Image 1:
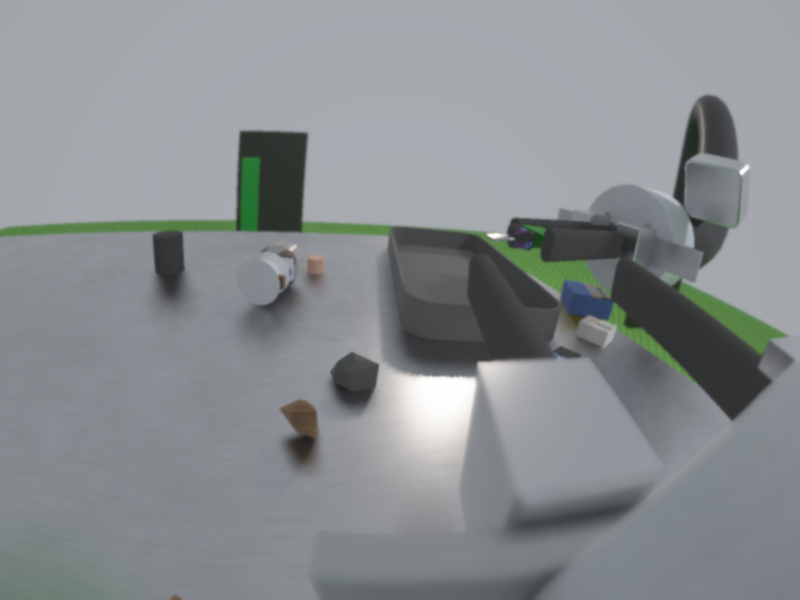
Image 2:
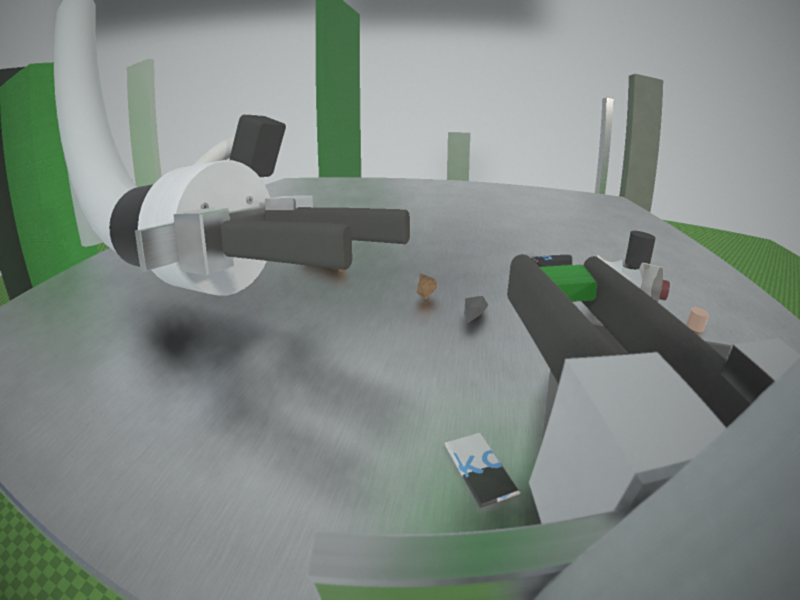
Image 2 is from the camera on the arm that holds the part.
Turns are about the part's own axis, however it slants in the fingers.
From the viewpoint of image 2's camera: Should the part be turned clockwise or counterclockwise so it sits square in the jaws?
Clockwise
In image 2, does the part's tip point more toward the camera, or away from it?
Away
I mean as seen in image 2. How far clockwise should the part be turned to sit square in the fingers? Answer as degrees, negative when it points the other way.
5
